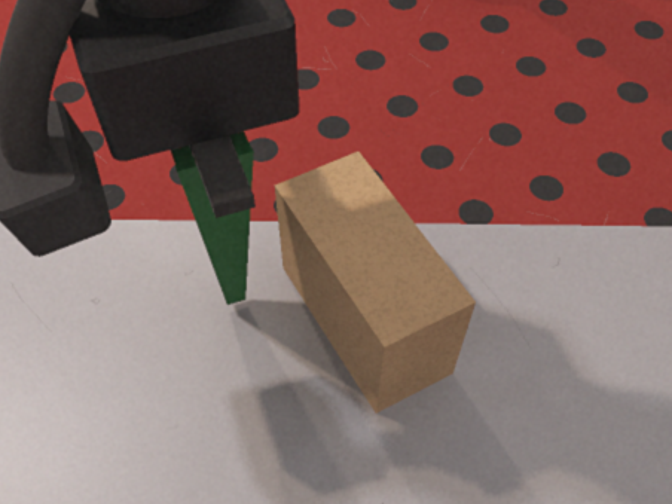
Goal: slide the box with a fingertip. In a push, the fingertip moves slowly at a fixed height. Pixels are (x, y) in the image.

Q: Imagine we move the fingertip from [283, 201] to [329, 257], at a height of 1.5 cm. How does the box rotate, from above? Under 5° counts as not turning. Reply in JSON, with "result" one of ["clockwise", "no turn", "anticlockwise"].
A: {"result": "no turn"}
